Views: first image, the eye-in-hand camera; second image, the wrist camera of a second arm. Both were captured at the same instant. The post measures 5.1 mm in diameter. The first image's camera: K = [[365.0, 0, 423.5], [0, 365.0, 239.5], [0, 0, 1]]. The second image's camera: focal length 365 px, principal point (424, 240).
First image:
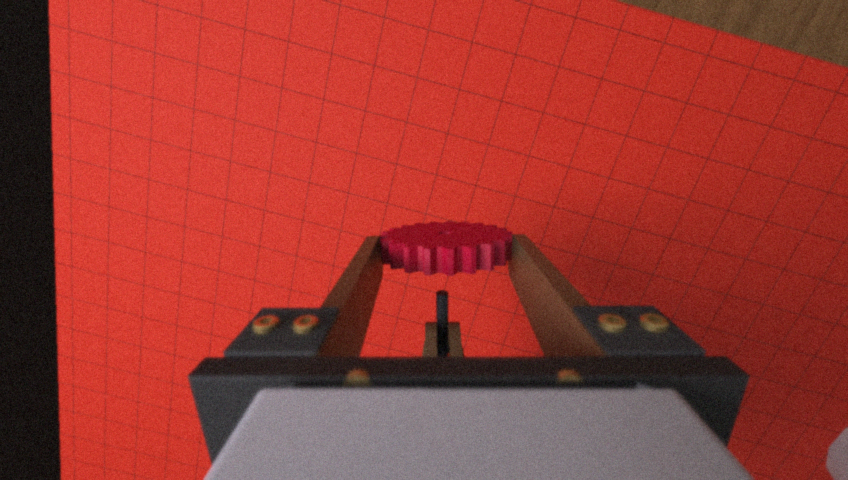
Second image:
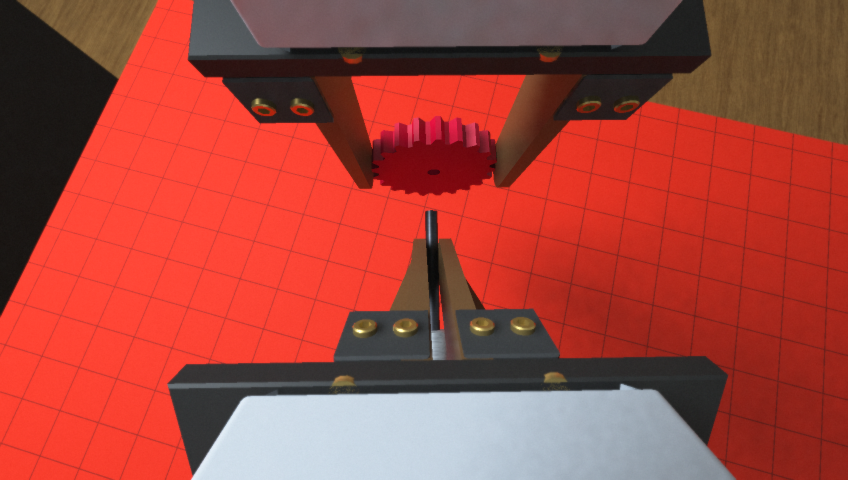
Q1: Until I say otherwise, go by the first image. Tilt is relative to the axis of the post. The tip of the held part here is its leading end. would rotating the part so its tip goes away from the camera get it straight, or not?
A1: yes
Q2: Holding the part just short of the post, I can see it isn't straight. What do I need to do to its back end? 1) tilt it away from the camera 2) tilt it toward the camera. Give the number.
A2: 2
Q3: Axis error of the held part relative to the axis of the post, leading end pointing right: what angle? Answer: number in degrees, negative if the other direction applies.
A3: 1
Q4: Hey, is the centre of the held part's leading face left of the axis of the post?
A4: No
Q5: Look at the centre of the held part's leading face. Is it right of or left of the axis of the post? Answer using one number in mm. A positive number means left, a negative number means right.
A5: -1.3
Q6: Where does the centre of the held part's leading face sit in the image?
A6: (445, 255)
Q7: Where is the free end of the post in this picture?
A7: (442, 292)
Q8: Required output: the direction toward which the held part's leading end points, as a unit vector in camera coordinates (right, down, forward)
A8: [0.03, 0.97, 0.23]
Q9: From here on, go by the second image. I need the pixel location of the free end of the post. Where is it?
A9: (431, 211)
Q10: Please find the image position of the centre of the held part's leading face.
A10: (433, 172)
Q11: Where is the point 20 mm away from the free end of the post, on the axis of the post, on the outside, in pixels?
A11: (430, 164)
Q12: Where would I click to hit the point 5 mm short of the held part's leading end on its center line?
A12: (433, 161)
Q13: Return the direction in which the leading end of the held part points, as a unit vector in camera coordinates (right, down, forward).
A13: [0.03, 0.97, -0.26]
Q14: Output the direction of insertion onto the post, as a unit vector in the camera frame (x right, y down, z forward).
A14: [0.01, 0.99, -0.16]
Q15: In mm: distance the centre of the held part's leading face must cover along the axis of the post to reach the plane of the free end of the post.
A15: 16.6 mm
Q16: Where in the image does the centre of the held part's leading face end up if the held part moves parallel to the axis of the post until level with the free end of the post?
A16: (434, 211)
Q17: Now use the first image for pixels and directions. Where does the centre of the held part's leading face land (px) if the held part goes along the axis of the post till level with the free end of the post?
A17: (445, 292)
